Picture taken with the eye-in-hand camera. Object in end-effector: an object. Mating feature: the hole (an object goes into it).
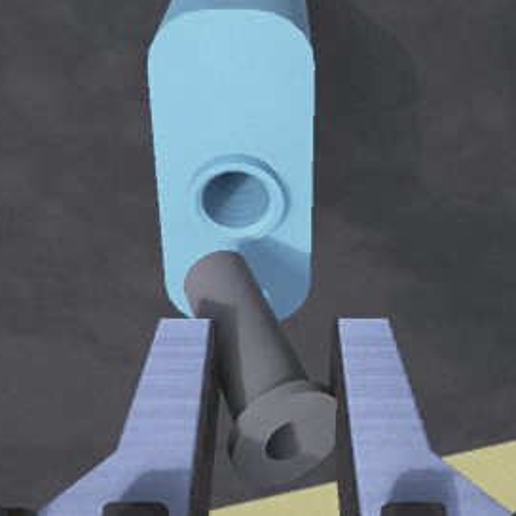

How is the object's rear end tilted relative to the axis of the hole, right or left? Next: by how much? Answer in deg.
right, 21.6°
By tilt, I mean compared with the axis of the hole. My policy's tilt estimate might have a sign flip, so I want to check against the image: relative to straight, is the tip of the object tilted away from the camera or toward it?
The tip is tilted away from the camera.
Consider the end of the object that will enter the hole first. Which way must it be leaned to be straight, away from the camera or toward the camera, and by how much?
Toward the camera, 3.0°
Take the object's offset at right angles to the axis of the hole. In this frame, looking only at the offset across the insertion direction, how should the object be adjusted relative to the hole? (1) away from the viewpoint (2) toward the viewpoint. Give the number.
2
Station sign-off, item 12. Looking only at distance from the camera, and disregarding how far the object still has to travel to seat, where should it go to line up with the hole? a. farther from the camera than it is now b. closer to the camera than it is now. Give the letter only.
b
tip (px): (216, 278)
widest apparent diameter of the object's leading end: 70 px
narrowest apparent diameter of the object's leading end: 51 px
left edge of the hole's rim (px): (200, 200)
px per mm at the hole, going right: 5.4
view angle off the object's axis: 43.5°
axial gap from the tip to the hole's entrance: 10 mm
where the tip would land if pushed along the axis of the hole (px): (220, 241)
